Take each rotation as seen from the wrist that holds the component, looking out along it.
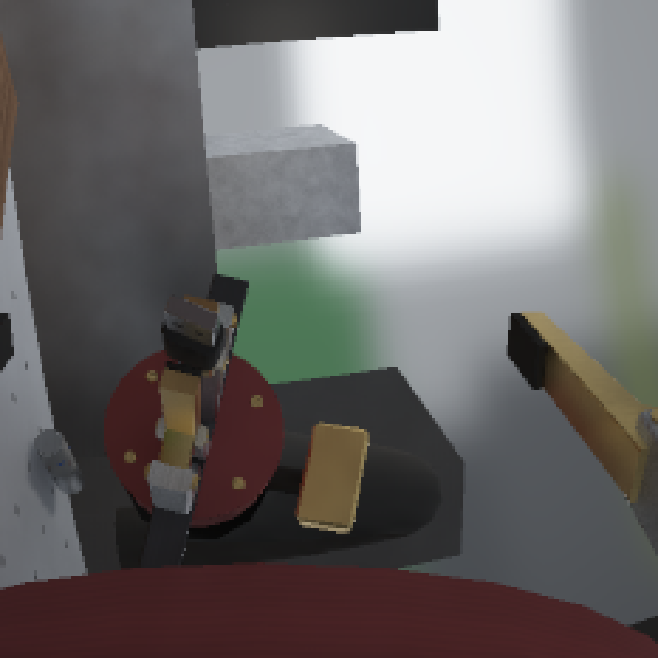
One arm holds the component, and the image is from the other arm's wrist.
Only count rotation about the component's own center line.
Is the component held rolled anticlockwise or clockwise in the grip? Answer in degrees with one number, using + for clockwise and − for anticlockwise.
-10
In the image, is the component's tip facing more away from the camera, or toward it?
Toward
